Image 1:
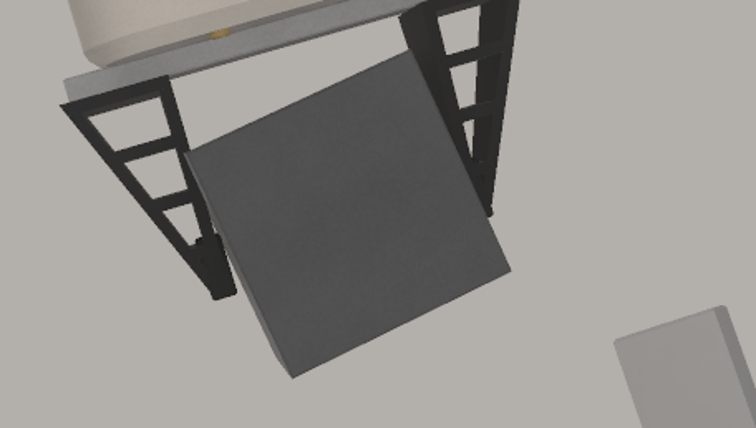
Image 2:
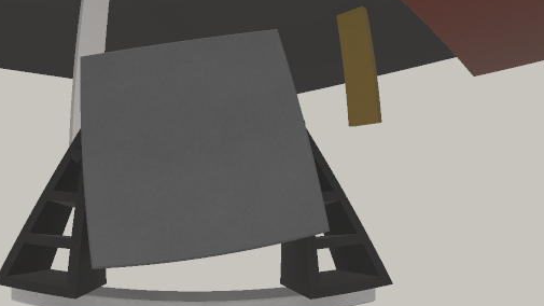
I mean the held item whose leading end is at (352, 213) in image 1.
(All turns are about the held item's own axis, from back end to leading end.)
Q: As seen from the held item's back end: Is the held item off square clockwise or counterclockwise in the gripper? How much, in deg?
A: Clockwise, 9°
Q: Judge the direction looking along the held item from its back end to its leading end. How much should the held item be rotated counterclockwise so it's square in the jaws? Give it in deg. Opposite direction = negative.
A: 9
